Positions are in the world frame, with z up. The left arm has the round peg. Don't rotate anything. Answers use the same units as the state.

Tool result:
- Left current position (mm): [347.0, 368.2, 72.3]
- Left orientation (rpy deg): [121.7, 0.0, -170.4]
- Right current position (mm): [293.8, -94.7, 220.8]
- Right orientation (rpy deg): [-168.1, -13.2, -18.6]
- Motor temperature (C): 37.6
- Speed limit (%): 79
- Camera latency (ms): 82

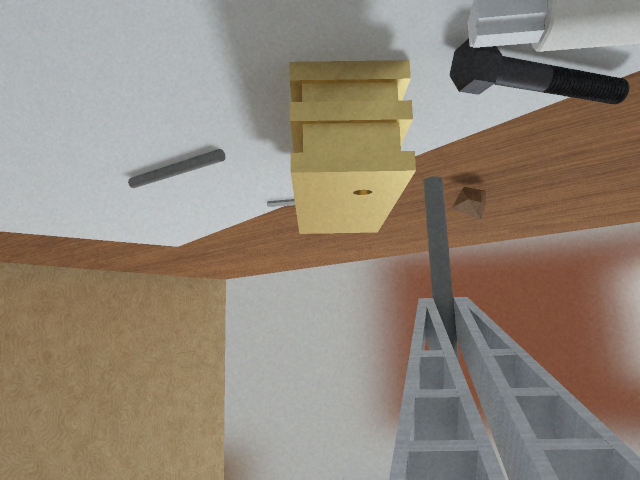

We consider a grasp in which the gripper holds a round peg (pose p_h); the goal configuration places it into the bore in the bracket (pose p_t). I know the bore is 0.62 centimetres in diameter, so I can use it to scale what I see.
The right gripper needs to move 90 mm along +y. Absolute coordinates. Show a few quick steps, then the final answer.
Now at [293.8, -94.7, 220.8]
Move by [0.0, 90.0, 0.0]
x: 293.8 + 0.0 = 293.8
y: -94.7 + 90.0 = -4.7
z: 220.8 + 0.0 = 220.8
Final answer: [293.8, -4.7, 220.8]

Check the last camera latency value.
82 ms

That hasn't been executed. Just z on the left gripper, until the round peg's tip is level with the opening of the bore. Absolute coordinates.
[347.0, 368.2, 69.5]
